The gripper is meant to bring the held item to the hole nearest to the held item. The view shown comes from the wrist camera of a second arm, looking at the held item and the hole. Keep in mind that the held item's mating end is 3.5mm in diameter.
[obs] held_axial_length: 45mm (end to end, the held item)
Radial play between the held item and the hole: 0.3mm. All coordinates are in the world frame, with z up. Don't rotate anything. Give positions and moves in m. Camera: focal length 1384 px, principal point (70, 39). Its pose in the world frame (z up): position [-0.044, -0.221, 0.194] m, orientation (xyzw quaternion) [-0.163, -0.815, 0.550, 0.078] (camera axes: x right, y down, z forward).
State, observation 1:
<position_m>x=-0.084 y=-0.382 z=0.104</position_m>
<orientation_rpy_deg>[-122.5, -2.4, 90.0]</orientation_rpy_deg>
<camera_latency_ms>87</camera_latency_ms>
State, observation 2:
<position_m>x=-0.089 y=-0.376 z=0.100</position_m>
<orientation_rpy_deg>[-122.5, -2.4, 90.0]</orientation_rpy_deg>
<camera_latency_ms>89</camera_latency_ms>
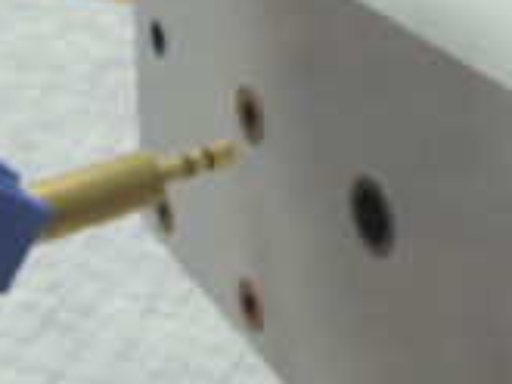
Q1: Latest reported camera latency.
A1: 89 ms
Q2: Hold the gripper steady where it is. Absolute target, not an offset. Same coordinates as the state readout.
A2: x=-0.089 y=-0.376 z=0.100
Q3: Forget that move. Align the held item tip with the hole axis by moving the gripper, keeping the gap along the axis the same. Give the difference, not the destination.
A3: x=0.000 y=0.003 z=0.007
